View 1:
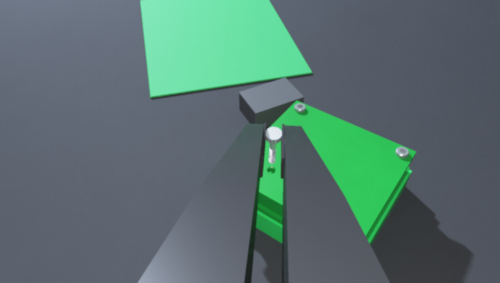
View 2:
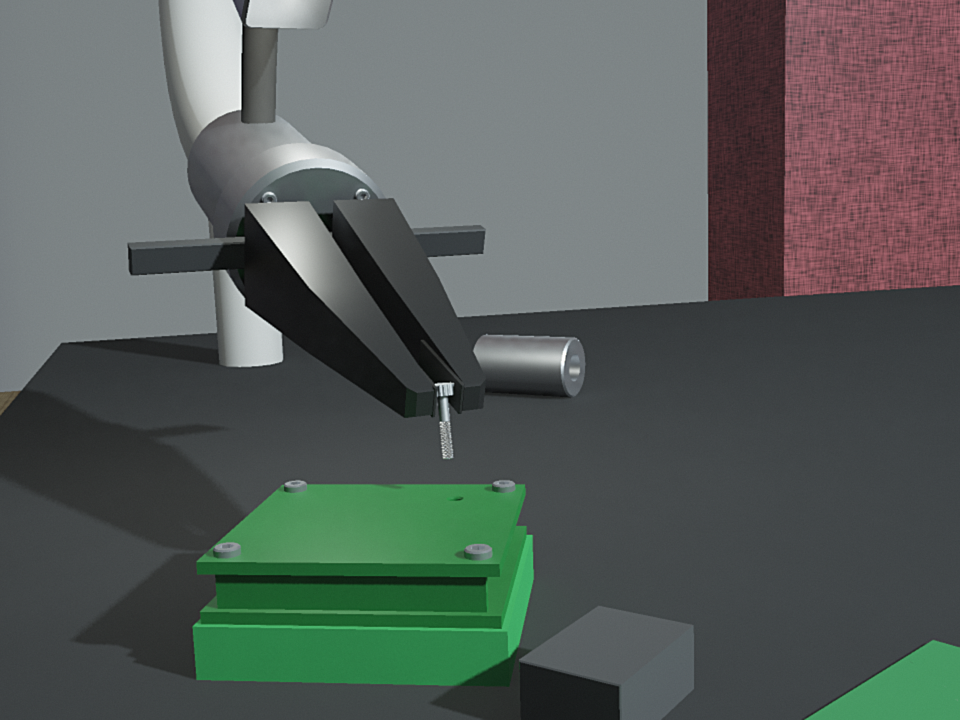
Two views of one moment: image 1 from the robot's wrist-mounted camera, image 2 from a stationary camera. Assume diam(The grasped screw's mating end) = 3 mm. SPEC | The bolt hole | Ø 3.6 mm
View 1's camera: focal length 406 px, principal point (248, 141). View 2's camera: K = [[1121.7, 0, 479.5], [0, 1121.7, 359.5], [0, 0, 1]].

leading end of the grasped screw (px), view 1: (272, 161)
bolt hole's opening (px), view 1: (271, 170)
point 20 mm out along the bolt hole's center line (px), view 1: (273, 141)
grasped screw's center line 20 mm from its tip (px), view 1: (273, 133)
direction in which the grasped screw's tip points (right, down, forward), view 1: [0.01, 0.62, 0.79]
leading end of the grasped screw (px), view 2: (448, 458)
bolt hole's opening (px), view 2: (454, 498)
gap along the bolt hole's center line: 1.1 cm
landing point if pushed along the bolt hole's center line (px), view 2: (449, 495)
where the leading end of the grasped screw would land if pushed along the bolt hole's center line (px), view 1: (271, 175)
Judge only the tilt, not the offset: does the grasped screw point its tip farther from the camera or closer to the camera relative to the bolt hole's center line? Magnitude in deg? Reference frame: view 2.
closer, 6°
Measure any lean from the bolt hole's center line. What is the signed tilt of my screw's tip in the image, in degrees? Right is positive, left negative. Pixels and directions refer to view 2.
3°
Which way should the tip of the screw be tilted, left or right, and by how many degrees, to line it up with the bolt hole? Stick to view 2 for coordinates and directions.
Left, 3 degrees
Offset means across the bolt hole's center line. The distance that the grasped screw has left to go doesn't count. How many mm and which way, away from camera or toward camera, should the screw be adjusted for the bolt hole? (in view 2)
3 mm toward the camera.
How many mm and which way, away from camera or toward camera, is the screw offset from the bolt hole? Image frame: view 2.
3 mm away from the camera.
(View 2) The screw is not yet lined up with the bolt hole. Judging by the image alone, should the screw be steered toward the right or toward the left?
Toward the right
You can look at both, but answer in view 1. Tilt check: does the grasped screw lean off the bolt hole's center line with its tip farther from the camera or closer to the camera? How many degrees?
farther, 7°
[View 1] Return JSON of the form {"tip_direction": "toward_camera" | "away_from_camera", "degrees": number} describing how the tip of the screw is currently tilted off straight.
{"tip_direction": "away_from_camera", "degrees": 7}
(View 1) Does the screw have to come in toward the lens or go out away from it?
out
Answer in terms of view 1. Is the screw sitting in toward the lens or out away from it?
in
